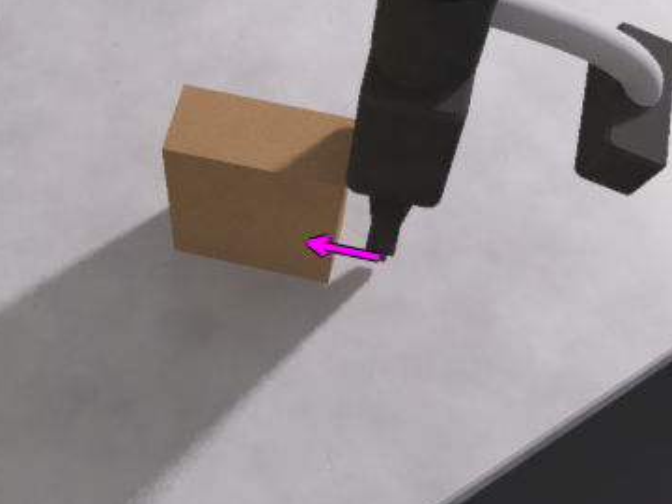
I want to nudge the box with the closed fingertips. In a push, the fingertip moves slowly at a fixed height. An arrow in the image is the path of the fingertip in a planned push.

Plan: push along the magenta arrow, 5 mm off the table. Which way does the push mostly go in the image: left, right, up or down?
left

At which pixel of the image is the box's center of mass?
(260, 189)

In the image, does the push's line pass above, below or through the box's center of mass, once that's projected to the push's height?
Through it

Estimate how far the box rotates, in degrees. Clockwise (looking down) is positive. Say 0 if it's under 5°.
0
